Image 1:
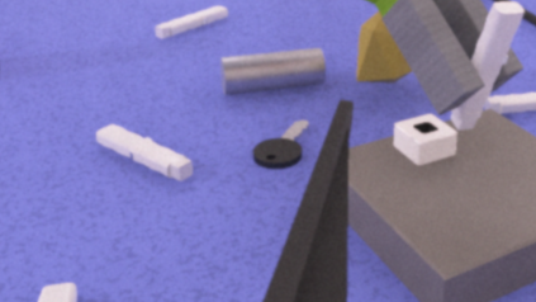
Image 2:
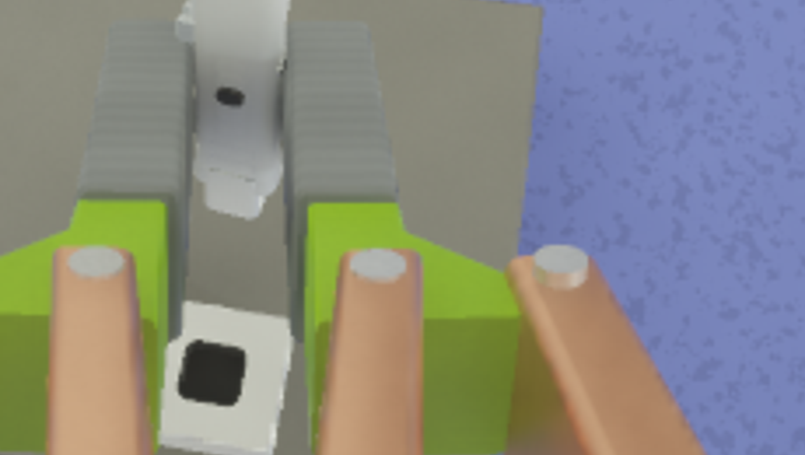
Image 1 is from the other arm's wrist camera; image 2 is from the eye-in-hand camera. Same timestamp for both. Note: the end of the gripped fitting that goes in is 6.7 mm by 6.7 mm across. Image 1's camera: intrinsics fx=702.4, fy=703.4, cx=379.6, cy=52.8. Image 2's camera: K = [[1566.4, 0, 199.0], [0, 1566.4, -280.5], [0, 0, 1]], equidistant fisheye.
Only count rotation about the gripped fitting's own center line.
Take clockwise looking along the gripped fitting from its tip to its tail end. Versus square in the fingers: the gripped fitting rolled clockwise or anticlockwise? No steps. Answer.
Anticlockwise

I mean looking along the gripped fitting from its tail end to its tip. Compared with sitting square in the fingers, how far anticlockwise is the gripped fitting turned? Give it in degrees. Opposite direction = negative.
-17.4
